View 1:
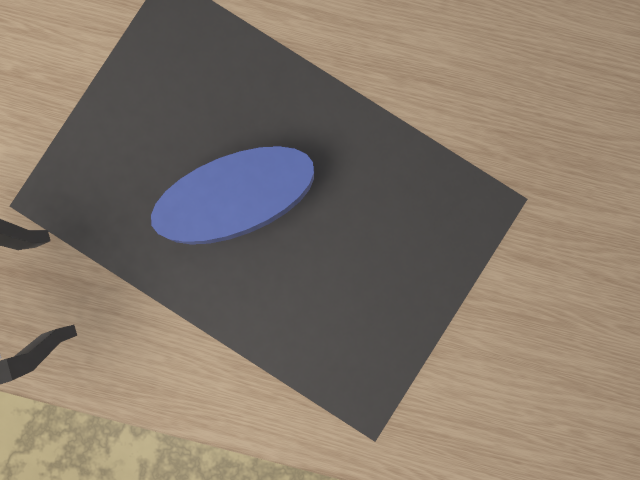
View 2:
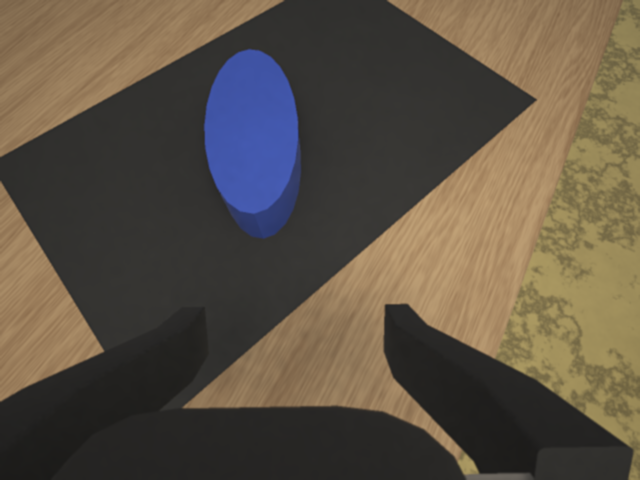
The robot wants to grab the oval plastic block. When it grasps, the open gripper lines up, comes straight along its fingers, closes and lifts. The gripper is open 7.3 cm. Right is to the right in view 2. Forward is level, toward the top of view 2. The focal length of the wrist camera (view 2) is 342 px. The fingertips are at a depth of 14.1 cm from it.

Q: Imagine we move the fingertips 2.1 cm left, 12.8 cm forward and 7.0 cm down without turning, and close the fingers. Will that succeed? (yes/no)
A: no

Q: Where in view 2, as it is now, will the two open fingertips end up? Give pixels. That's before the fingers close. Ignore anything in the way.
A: (229, 170) and (327, 168)

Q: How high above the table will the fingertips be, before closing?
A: 2.9 cm

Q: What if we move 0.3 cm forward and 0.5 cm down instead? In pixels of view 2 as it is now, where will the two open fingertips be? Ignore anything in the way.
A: (211, 325) and (381, 322)

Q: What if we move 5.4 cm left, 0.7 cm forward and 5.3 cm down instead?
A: (141, 333) and (271, 331)
